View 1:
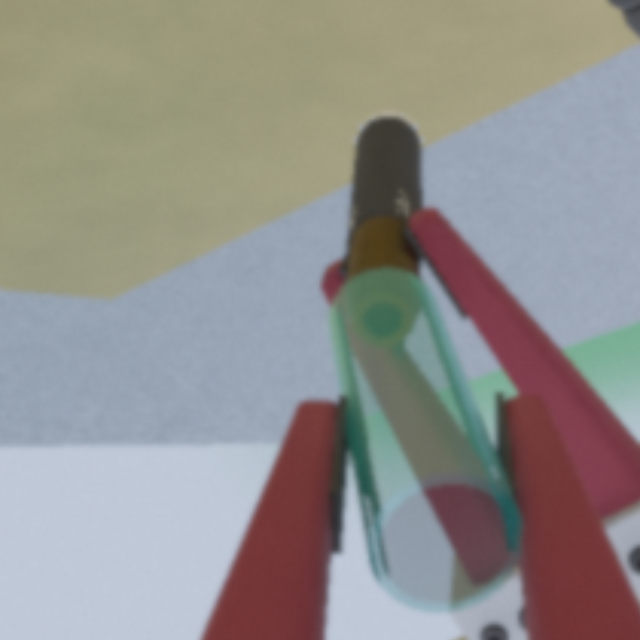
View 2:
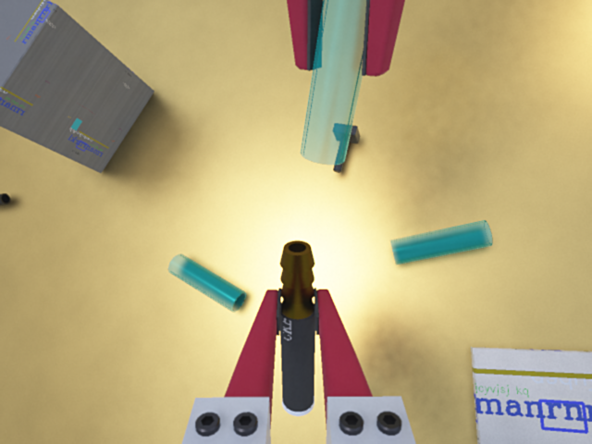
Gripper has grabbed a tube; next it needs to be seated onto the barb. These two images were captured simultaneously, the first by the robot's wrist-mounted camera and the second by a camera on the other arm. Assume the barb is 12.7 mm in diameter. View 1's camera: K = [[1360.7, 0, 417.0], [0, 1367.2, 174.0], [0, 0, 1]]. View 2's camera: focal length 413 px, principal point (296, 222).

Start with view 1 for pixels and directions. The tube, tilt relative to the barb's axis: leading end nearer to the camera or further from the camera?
Further
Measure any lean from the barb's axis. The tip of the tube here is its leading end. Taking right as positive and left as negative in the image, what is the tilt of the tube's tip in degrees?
-7°
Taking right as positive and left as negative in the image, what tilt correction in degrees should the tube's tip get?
7°
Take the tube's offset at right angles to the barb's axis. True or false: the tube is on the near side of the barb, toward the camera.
True
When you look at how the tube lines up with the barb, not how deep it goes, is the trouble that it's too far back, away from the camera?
No
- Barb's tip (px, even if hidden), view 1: (383, 320)
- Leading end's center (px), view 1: (384, 321)
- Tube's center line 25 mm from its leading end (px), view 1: (407, 404)
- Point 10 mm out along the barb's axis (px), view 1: (382, 350)
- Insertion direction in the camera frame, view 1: [-0.01, -0.37, 0.93]
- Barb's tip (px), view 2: (297, 247)
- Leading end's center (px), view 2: (322, 156)
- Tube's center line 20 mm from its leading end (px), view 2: (333, 96)
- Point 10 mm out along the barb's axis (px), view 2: (297, 222)
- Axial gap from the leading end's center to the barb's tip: 0.029 m
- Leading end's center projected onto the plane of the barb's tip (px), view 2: (320, 229)
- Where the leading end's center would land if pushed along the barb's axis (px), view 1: (386, 233)
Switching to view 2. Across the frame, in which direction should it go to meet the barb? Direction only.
left
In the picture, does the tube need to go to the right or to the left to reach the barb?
It needs to go to the left.
